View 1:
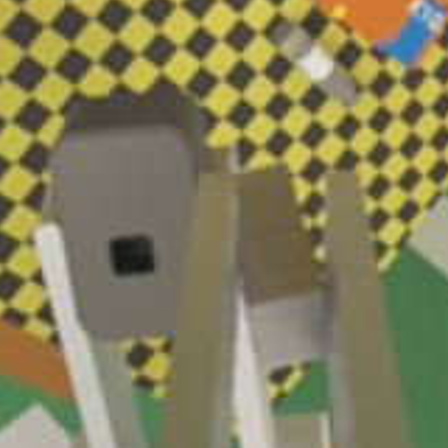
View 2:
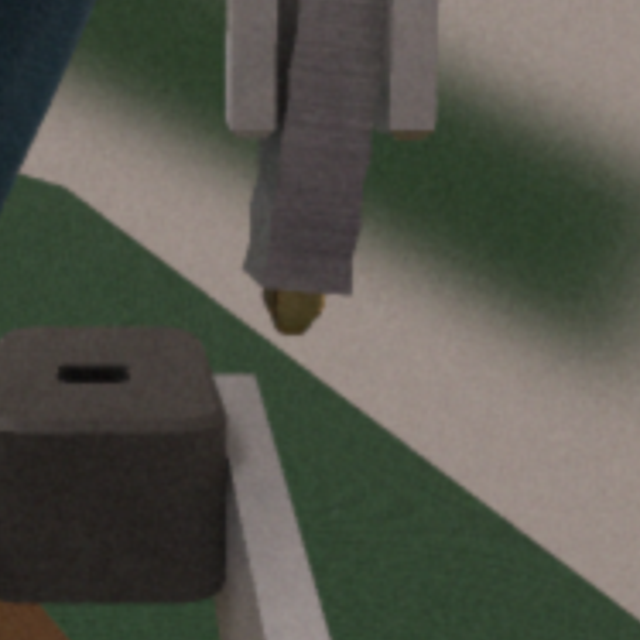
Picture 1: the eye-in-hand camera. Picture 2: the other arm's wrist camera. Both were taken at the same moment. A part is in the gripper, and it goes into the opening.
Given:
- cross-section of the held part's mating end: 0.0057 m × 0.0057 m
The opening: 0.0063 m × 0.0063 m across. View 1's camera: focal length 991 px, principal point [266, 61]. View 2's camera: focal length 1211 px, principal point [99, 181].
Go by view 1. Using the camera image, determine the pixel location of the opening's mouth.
[132, 256]
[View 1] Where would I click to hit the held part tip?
[257, 180]
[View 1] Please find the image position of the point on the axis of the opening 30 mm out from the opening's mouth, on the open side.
[100, 377]
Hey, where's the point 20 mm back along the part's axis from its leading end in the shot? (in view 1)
[272, 247]
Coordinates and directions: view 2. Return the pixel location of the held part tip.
[288, 332]
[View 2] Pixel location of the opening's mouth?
[93, 373]
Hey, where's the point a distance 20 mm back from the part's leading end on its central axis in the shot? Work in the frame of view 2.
[313, 146]
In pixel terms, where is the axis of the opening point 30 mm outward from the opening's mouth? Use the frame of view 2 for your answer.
[93, 63]
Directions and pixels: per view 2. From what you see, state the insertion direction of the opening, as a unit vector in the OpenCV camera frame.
[0.00, 0.99, 0.10]
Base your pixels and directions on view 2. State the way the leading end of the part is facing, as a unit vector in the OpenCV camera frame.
[-0.11, 0.99, 0.11]
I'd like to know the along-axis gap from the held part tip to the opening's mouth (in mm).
1.3
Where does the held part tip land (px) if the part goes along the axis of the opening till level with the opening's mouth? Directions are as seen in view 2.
[288, 344]
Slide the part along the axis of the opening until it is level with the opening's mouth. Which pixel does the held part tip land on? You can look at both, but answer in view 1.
[257, 176]
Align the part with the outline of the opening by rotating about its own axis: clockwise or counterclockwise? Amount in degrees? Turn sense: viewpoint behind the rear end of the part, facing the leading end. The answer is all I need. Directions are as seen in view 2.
6° clockwise
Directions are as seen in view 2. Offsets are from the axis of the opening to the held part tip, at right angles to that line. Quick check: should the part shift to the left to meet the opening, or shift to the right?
It should shift to the left.
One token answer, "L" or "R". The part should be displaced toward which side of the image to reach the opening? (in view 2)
L
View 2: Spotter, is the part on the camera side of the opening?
No
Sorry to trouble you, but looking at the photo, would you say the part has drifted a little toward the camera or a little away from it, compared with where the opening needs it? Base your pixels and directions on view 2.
away
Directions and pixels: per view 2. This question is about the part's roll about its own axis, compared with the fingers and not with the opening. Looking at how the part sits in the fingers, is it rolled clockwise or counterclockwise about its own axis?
Counterclockwise
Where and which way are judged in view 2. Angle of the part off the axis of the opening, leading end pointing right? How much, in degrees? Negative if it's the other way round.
-6
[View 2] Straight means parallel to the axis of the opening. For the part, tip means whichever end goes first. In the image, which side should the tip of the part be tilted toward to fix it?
Right
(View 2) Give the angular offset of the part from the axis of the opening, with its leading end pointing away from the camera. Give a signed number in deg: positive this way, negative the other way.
0
